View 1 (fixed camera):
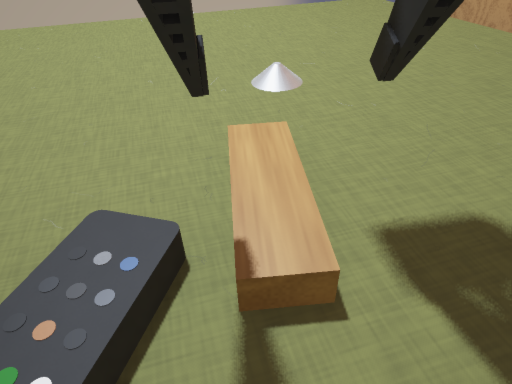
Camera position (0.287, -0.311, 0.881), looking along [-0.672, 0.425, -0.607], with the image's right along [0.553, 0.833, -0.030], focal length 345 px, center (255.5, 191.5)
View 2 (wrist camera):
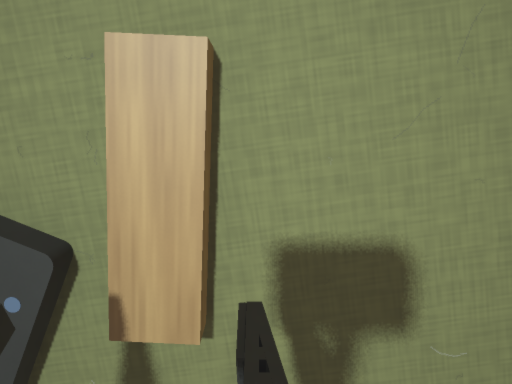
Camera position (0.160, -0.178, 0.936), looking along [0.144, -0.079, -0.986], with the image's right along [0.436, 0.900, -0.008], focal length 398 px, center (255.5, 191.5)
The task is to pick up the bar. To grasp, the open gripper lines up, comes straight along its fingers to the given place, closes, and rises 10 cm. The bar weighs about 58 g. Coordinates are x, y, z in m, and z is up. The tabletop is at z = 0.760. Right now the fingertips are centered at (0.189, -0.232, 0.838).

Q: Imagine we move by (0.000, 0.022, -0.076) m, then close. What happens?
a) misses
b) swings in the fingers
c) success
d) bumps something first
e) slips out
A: d
